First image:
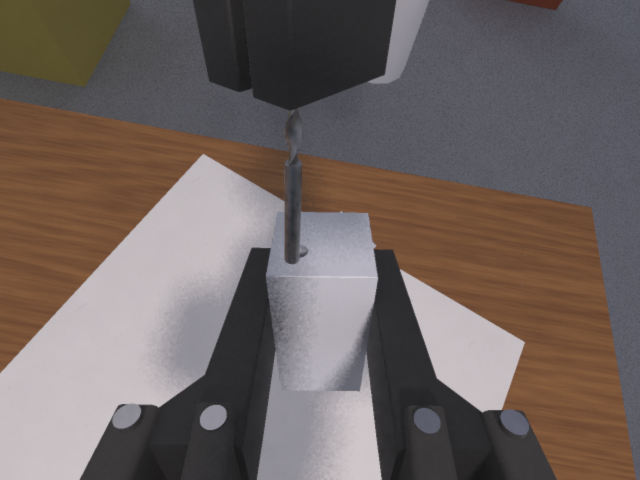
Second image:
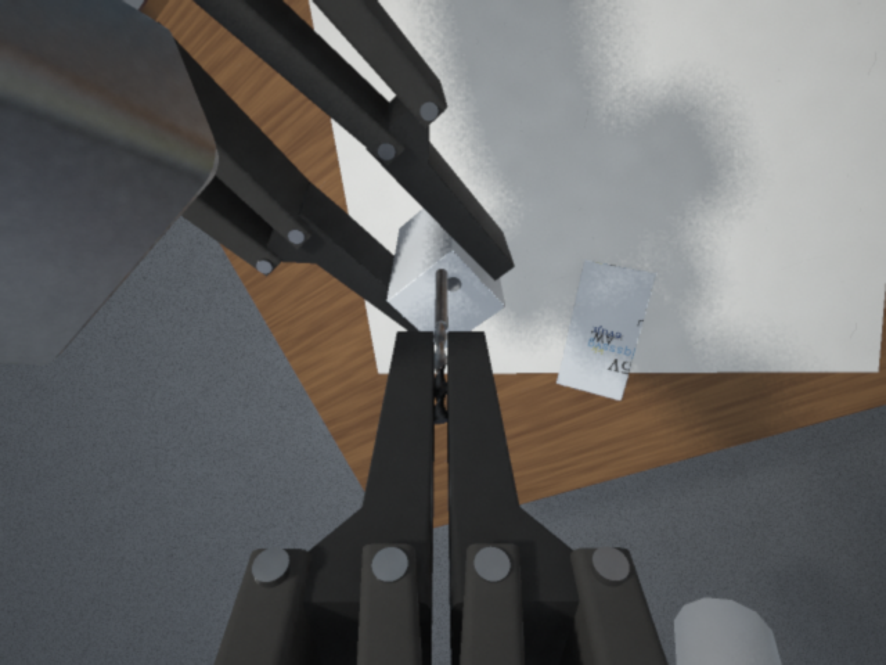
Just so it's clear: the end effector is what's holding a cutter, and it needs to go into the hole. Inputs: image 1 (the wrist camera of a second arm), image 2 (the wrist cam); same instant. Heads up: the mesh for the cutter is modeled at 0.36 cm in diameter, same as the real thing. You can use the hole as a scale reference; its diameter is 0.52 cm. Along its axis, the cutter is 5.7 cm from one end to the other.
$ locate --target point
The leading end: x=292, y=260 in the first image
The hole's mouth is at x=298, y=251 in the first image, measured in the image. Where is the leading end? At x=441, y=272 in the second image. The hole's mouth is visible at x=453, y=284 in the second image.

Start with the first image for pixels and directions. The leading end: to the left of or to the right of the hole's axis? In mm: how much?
left, 1.6 mm
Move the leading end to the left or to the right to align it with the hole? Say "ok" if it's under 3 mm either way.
ok
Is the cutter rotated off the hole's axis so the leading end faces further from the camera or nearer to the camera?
nearer
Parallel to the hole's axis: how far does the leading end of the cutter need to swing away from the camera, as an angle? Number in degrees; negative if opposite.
2.6
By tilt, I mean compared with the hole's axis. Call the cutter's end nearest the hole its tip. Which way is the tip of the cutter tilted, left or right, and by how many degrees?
Left, 3.1 degrees
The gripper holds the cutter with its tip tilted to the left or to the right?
The tip is tilted to the left.
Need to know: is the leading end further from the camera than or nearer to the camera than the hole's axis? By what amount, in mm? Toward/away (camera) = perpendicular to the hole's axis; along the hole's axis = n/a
nearer, 6.4 mm
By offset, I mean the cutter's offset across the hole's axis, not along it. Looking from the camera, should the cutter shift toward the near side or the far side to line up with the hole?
Far side
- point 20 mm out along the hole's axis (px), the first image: x=295, y=184
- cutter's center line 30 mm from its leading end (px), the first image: x=293, y=139
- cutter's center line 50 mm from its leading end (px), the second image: x=441, y=397
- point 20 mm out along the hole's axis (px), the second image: x=454, y=320
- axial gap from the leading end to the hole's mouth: 2.9 mm
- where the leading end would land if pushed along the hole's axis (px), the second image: x=441, y=268
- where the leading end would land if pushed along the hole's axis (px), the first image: x=292, y=269
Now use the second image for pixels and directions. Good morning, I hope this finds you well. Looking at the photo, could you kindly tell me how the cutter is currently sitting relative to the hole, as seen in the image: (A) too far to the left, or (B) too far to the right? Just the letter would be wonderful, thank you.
A
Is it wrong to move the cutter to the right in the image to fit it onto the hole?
No
